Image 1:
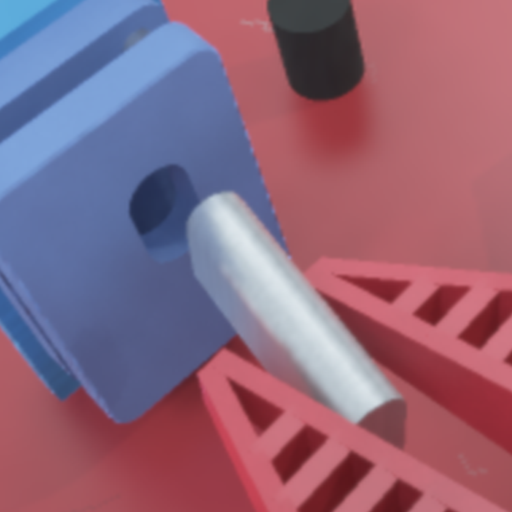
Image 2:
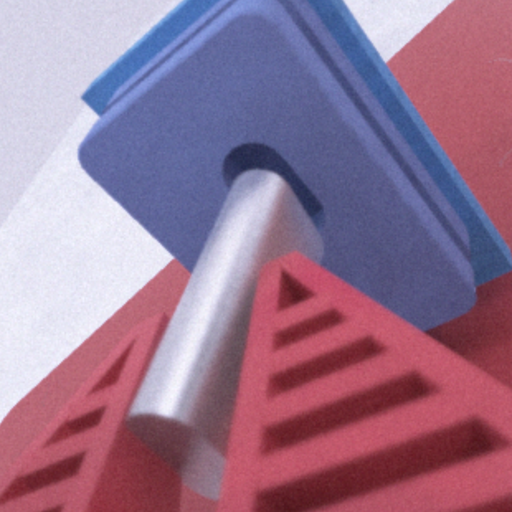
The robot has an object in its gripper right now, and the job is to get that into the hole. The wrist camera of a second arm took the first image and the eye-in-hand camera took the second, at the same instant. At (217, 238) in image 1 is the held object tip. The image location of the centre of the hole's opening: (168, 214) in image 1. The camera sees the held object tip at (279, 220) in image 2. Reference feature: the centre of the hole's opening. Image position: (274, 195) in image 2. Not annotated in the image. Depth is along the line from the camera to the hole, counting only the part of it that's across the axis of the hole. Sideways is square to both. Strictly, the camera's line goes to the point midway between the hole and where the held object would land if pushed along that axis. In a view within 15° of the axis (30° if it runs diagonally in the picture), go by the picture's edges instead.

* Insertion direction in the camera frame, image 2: [0.12, -0.69, 0.71]
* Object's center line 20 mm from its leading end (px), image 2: (240, 326)
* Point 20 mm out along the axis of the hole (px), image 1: (261, 296)
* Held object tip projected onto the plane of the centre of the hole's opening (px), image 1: (180, 205)
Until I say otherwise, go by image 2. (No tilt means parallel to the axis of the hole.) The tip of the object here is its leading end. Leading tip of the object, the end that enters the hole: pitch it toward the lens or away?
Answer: Away
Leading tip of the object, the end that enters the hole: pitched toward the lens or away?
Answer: Toward the lens
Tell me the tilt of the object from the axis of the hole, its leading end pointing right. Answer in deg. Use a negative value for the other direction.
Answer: 5
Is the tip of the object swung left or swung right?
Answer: It's swung right.
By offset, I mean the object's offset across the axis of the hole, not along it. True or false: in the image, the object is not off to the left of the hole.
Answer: True
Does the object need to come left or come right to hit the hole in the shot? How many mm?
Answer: Left, 1.5 mm
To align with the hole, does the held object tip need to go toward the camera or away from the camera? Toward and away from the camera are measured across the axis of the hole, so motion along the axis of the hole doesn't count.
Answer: Away
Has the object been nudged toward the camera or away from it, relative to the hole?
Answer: Toward it
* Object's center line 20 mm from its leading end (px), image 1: (295, 337)
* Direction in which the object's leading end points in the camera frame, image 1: [-0.59, -0.66, 0.46]
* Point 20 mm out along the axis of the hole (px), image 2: (255, 279)
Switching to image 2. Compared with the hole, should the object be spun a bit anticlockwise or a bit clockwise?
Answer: anticlockwise
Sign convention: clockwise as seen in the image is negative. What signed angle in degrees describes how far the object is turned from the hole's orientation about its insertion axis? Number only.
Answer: -9
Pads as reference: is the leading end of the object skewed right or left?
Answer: Right
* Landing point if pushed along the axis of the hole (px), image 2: (286, 188)
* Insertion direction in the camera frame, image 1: [-0.71, -0.56, 0.42]
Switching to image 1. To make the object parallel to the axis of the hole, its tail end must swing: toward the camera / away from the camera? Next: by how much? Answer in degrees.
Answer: Away, 2 deg
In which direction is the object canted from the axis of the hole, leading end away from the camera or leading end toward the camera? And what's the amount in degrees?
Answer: Away, 2 deg
